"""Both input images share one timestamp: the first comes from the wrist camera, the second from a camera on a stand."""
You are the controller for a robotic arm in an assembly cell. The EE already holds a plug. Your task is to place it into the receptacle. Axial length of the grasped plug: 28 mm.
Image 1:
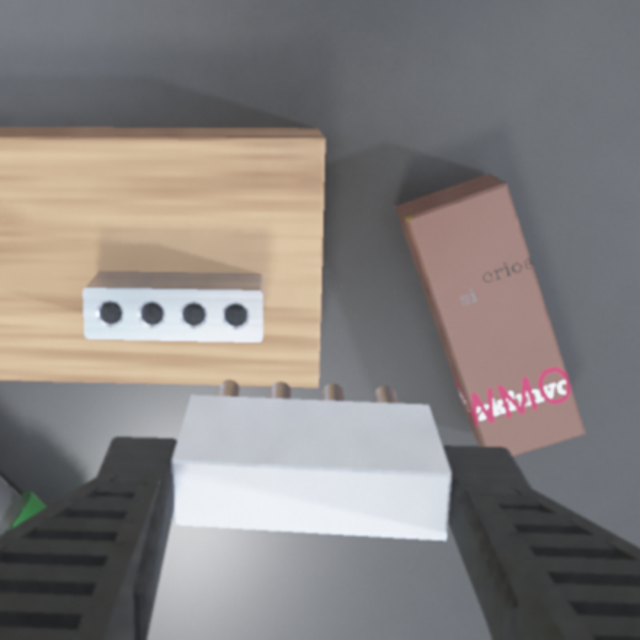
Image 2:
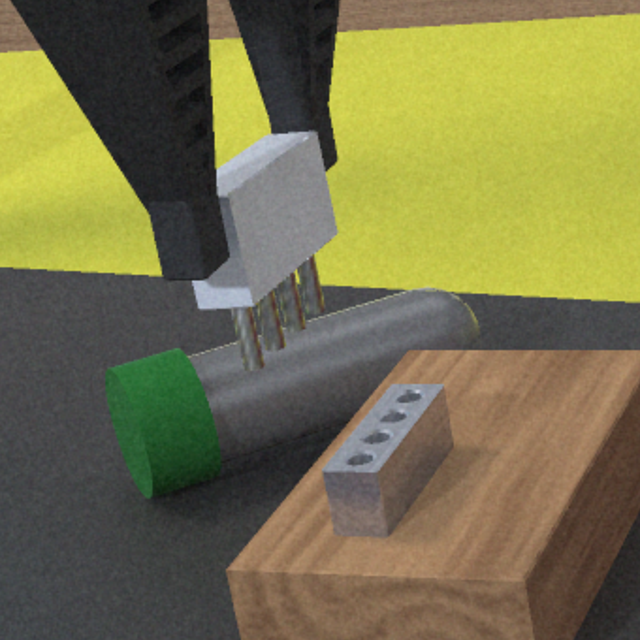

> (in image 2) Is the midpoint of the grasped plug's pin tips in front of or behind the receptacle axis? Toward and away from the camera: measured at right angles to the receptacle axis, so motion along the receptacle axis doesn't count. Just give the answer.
in front
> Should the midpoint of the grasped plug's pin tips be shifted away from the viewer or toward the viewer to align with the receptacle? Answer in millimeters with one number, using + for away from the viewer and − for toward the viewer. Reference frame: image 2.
20.5
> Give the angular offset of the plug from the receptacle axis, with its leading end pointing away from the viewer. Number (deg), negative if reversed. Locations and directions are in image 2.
-3
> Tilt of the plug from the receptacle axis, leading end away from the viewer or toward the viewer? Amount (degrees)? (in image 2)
3° toward
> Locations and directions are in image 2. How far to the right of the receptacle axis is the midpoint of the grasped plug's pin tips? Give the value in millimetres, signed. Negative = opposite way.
-13.2
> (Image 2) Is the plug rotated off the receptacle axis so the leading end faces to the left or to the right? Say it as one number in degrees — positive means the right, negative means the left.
2
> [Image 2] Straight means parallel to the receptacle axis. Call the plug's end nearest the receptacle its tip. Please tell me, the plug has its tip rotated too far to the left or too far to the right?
Too far to the right.
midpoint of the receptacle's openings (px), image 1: (172, 315)
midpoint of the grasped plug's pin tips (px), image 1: (306, 391)
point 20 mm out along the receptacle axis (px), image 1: (158, 353)
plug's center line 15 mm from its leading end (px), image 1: (307, 442)
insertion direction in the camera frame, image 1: [0.06, -0.20, 0.98]
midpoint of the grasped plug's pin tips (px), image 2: (286, 338)
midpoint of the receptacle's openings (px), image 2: (385, 426)
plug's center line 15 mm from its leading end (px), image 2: (266, 247)
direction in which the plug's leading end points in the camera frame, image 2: [0.17, 0.92, 0.35]
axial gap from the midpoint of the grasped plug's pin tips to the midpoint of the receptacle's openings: 27.1 mm
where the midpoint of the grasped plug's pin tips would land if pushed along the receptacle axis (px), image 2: (316, 491)
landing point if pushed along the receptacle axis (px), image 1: (300, 331)
